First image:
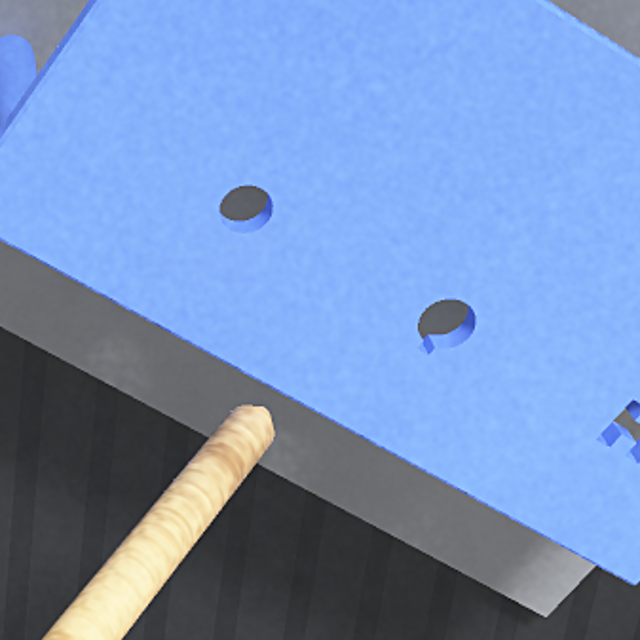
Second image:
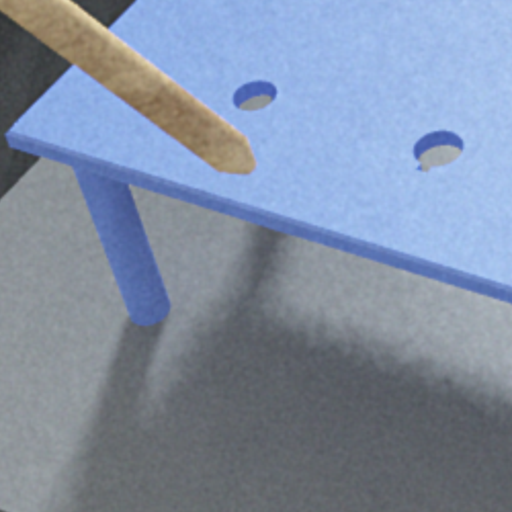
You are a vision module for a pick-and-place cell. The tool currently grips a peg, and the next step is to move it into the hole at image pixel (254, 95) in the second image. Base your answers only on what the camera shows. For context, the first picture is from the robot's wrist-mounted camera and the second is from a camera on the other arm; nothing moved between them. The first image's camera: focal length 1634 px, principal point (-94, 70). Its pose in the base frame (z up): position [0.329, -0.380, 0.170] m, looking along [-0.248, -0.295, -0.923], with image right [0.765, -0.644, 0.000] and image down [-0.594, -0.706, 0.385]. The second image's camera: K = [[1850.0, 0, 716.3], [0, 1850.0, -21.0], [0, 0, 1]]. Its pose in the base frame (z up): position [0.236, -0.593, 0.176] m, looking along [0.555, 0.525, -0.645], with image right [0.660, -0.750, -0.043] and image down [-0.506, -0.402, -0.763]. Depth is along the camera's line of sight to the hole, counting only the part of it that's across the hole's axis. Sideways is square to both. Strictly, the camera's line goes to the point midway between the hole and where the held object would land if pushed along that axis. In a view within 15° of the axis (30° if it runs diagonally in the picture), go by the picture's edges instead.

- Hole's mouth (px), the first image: (246, 209)
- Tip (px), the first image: (261, 414)
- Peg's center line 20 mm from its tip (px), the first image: (172, 526)
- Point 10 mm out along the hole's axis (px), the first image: (268, 263)
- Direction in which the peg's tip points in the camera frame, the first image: [0.54, -0.29, 0.79]
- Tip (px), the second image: (250, 168)
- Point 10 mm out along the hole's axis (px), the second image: (235, 27)
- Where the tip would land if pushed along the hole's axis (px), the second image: (263, 211)
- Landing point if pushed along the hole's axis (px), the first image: (248, 375)

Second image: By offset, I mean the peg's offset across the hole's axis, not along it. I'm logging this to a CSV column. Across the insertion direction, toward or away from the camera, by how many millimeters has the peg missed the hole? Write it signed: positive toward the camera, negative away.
17.7

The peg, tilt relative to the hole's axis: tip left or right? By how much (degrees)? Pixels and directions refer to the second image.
31° right

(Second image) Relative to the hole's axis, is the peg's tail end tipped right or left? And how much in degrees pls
31° left

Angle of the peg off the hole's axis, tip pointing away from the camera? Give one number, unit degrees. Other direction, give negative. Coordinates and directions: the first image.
16

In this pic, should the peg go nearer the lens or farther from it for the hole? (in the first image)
Nearer

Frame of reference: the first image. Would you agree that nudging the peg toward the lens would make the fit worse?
No
